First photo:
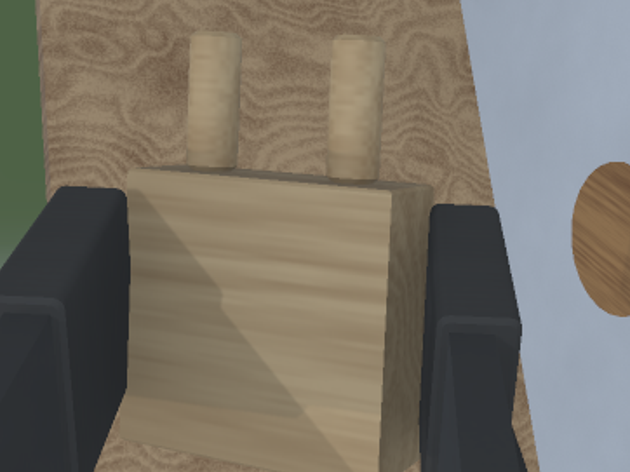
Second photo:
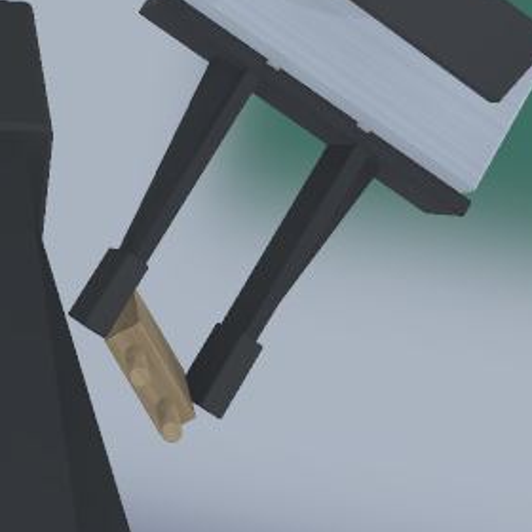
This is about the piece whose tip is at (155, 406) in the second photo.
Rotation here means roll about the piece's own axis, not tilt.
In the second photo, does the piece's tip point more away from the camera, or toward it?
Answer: toward

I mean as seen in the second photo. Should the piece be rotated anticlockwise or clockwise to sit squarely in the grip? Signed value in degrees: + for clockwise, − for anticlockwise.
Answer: -25
